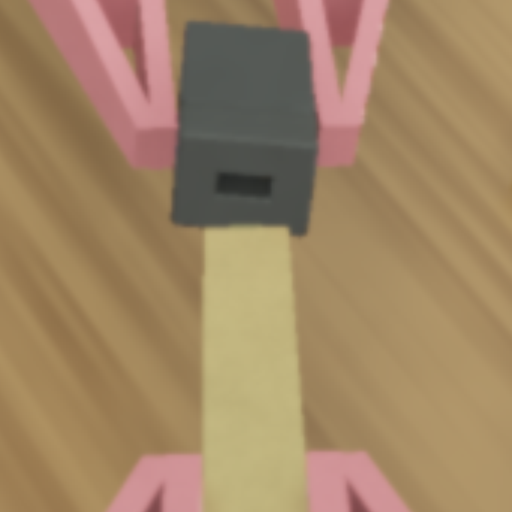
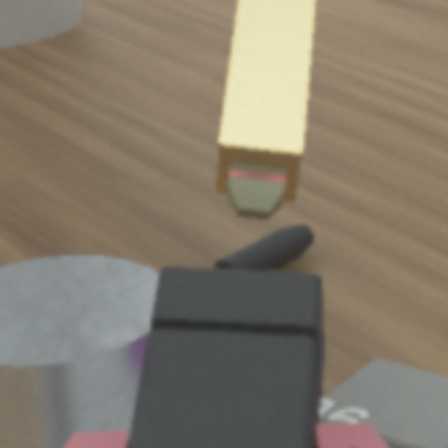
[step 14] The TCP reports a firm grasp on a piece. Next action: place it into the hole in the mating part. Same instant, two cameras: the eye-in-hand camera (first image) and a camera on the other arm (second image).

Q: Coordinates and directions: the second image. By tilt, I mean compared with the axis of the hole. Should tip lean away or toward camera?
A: toward

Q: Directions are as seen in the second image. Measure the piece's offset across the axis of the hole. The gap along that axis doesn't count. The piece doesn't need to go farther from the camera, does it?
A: Yes, it does.

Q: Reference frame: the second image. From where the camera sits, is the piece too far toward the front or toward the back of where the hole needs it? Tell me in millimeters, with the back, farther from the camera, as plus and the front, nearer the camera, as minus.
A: -1.5 mm
